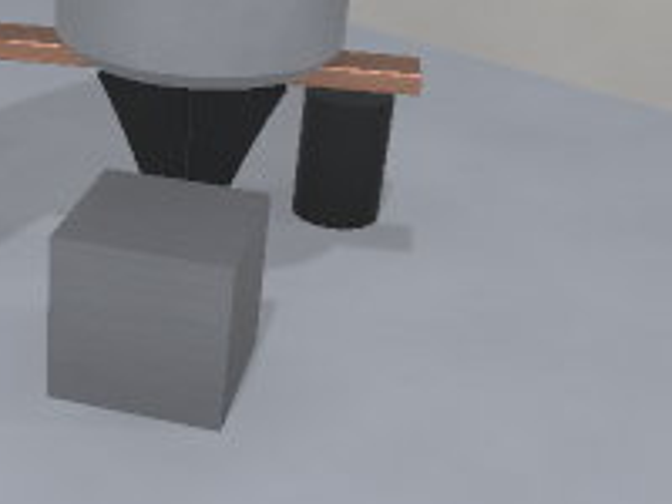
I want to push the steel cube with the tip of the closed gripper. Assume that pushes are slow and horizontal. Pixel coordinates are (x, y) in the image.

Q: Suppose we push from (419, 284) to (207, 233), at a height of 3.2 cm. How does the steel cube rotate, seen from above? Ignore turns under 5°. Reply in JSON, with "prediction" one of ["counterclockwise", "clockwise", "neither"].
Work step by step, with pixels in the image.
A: In the image, it goes mostly left.
The center of mass is at (160, 294). Projected to the push's height, it's at (162, 263).
The push's line passes above the center of mass.
Pushing left, above the center of mass, turns it counterclockwise.
Answer: {"prediction": "counterclockwise"}
